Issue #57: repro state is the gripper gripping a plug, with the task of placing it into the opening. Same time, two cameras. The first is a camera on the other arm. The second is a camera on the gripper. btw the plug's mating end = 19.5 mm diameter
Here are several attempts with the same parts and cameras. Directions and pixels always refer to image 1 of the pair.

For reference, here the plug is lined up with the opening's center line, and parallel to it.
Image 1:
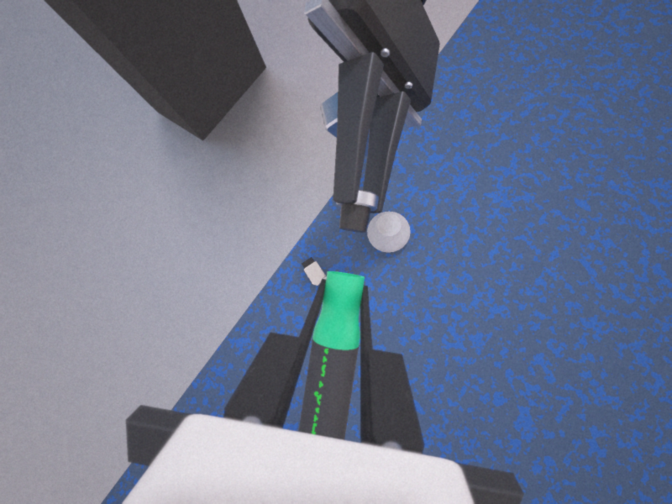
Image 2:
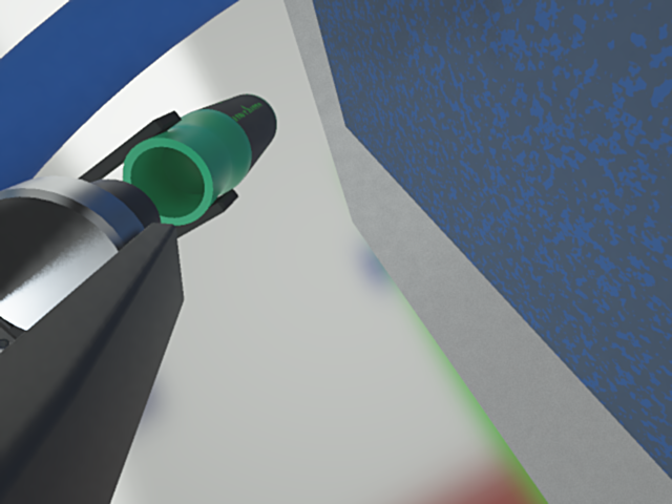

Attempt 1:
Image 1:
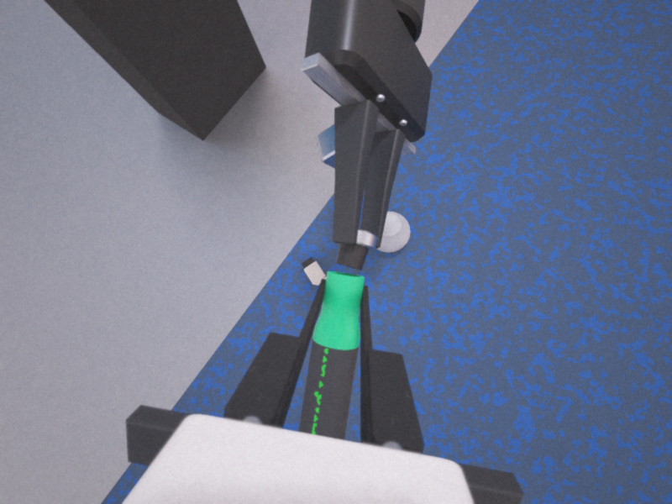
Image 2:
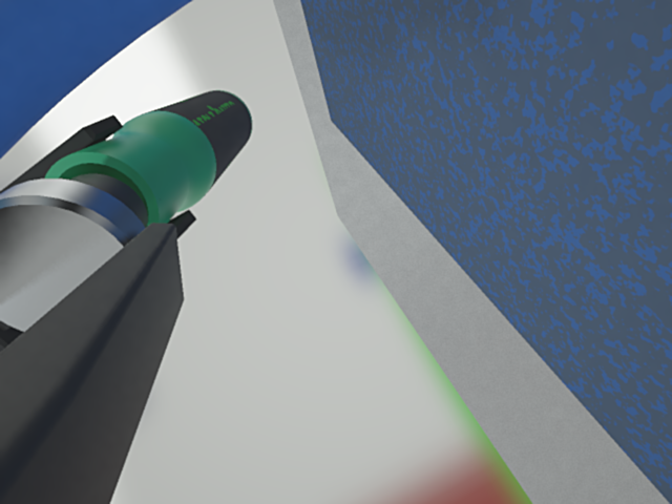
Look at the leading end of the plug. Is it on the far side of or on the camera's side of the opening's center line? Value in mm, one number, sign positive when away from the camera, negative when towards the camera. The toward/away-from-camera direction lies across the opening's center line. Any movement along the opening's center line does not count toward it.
2

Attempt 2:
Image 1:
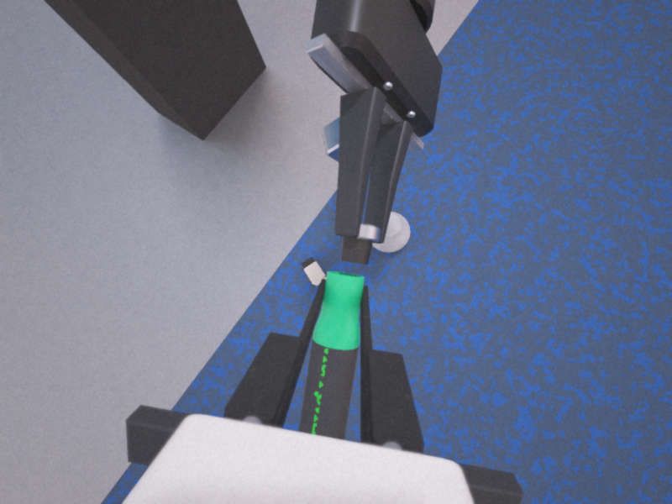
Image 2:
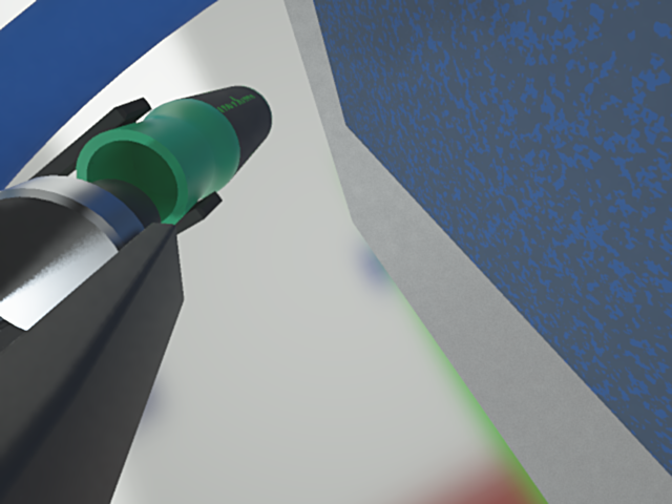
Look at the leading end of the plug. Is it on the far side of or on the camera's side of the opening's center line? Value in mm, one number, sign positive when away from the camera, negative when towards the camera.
-3
